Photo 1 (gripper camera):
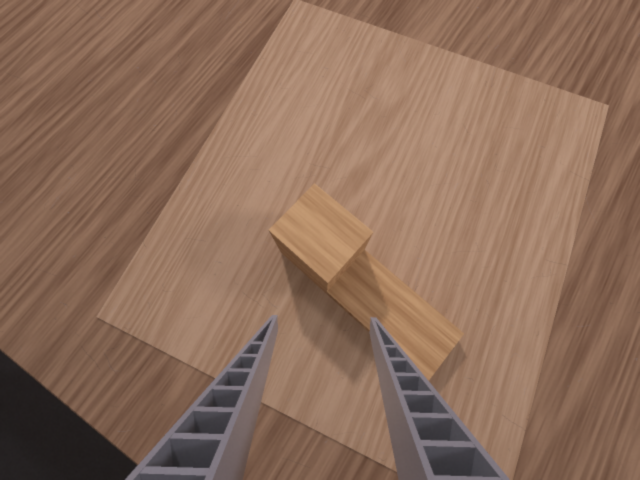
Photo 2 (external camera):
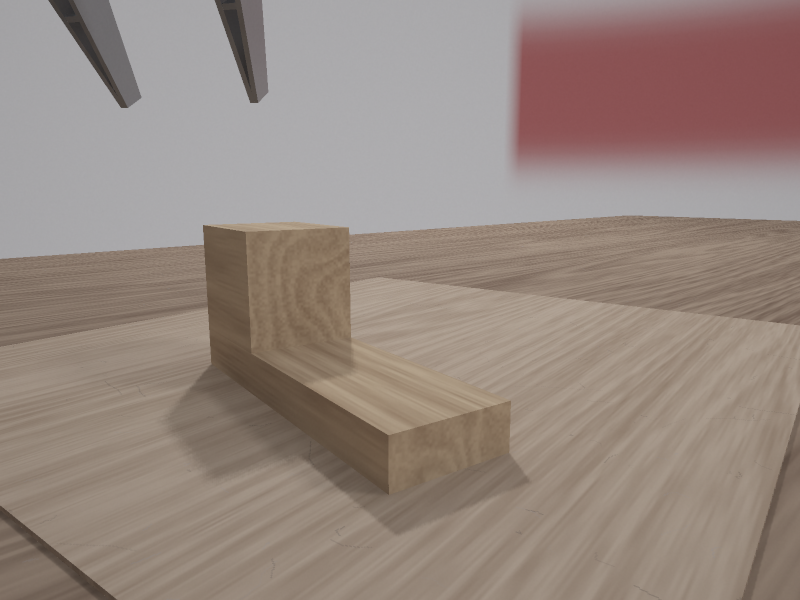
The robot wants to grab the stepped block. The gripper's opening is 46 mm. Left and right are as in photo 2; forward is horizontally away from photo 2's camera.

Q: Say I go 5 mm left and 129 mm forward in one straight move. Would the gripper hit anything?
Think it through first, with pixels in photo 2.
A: Path of the gripper's tip: (193, 100) to (263, 134)
Height above the table: 114 mm to 114 mm
Nothing is in the way.
Answer: No
